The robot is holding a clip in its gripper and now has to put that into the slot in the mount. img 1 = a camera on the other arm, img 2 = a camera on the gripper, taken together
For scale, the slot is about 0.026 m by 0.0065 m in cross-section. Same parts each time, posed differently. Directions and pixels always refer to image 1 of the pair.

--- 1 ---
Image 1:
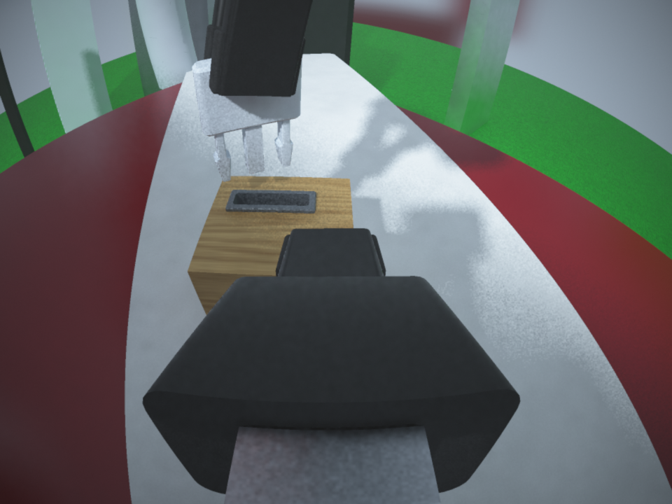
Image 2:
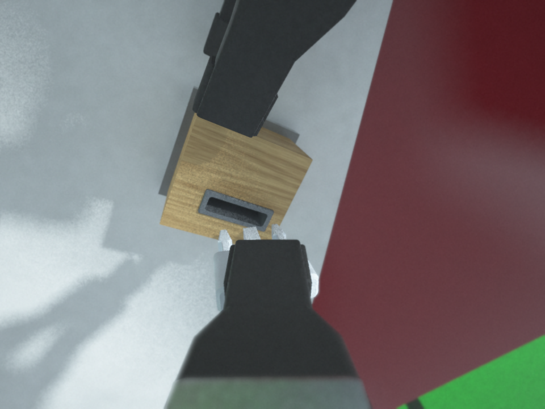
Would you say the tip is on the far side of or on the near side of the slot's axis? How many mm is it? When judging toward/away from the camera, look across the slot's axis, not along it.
3.3 mm to the far side
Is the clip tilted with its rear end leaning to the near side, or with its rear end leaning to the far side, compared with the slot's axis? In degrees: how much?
4.2° to the near side
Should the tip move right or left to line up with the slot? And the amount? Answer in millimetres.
4.4 mm right
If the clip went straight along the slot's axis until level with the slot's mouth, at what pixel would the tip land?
[258, 194]

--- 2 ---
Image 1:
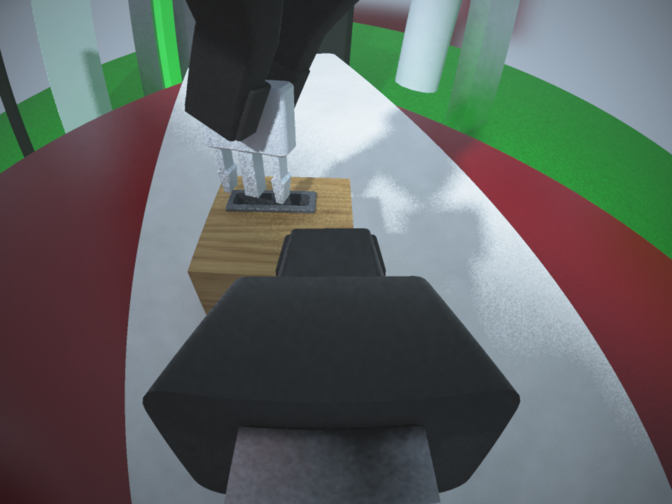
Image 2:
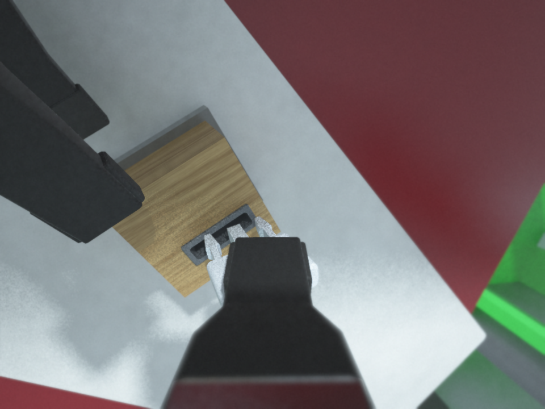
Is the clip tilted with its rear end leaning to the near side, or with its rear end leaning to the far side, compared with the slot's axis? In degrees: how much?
1.0° to the far side
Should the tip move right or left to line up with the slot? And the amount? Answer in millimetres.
4.9 mm right
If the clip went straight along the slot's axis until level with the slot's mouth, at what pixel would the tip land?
[256, 199]

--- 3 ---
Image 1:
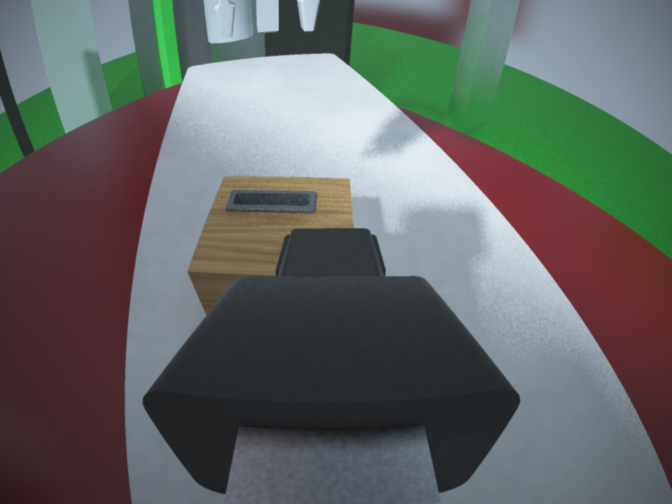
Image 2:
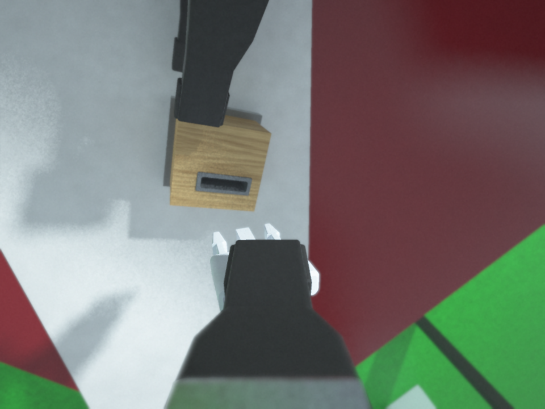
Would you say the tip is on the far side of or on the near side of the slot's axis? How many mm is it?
1.5 mm to the near side
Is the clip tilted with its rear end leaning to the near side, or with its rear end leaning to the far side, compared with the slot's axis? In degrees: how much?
4.7° to the near side
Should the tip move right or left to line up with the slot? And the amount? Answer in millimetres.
1.4 mm left
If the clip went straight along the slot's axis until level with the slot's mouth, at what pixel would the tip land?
[275, 201]
